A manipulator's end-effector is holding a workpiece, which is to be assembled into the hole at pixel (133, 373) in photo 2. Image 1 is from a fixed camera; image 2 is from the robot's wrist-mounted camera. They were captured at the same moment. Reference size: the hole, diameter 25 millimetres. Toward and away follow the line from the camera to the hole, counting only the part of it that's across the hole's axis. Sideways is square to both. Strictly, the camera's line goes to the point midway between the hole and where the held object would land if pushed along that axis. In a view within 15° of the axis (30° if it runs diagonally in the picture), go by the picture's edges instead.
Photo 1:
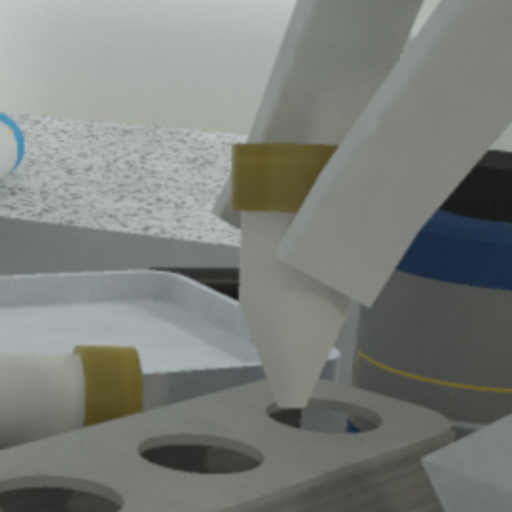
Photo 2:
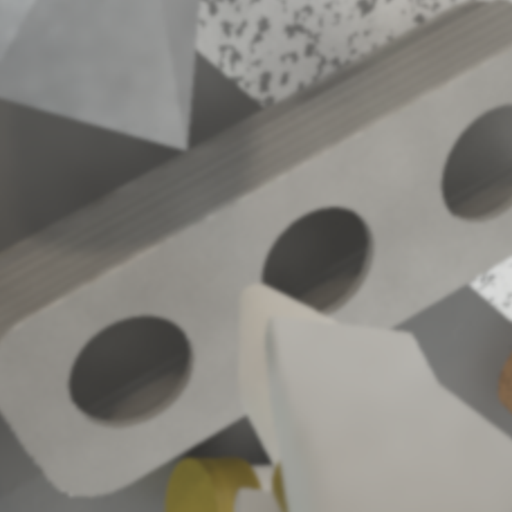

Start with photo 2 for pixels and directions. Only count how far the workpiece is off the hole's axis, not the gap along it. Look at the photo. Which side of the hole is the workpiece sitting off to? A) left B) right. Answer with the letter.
B

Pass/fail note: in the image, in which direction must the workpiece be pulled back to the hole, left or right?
Left

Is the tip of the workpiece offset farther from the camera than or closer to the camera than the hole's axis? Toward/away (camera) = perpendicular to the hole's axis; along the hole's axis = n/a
closer

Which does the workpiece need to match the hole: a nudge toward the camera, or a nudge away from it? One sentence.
It needs a nudge away from the camera.

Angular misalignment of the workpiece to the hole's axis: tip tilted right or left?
right

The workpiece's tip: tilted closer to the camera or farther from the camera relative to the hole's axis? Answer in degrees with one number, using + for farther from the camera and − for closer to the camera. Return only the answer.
-8

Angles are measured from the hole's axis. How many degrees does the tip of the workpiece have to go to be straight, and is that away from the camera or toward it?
8°, away from the camera

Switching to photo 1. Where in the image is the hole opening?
[324, 415]

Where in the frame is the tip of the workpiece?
[291, 406]

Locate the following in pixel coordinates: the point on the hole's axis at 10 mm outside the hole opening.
[328, 370]

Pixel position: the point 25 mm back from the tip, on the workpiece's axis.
[295, 279]

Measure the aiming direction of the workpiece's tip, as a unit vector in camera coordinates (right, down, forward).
[-0.03, 0.99, 0.11]

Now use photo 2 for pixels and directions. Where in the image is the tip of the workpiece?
[253, 295]

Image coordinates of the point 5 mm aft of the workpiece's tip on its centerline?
[264, 313]

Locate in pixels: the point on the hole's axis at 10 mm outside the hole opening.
[152, 403]

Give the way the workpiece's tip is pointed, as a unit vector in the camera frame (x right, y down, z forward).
[-0.35, -0.66, 0.66]

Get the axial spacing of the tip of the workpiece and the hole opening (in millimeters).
8.8

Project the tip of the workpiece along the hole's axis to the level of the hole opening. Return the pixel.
[232, 273]

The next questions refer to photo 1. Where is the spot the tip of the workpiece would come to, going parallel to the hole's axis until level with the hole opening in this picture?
[287, 448]
